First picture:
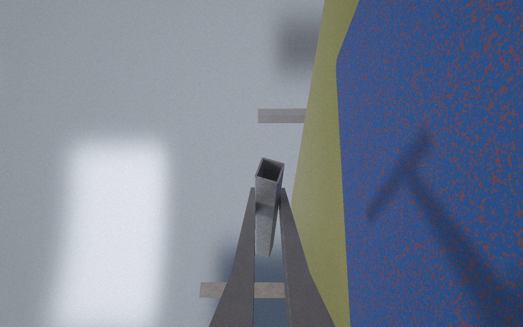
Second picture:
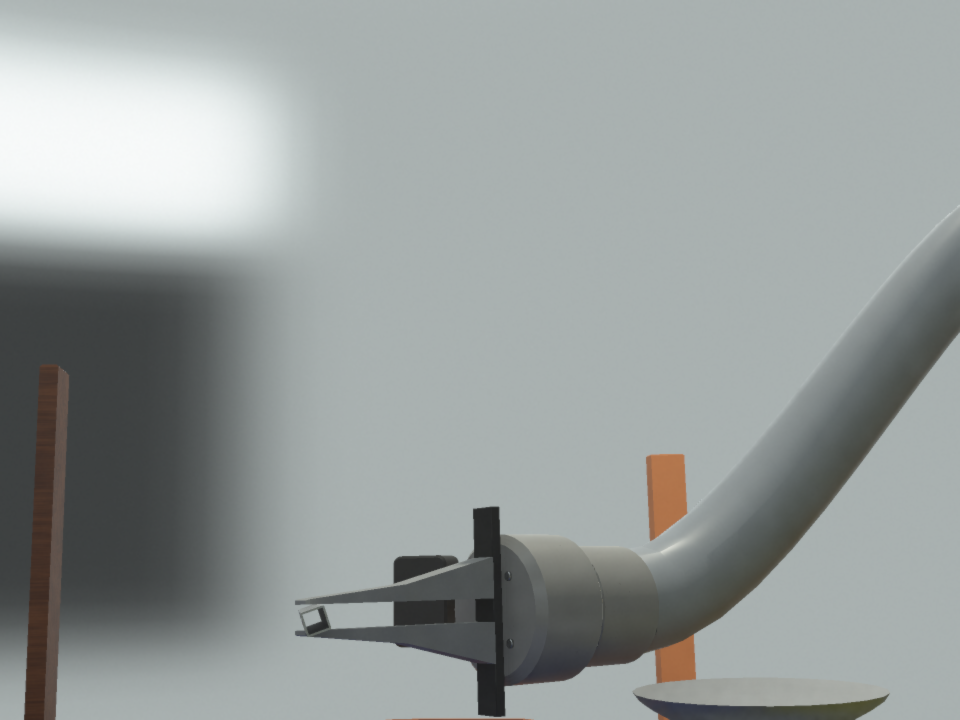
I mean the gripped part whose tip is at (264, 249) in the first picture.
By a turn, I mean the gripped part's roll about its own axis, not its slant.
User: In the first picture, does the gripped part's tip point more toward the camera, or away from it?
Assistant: Away
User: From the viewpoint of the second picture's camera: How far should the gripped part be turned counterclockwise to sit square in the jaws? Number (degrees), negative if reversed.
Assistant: -18
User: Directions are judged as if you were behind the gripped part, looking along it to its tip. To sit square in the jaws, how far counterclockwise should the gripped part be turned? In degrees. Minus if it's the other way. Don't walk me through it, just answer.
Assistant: 18
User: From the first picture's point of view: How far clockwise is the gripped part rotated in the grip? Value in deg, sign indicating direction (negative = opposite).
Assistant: 18
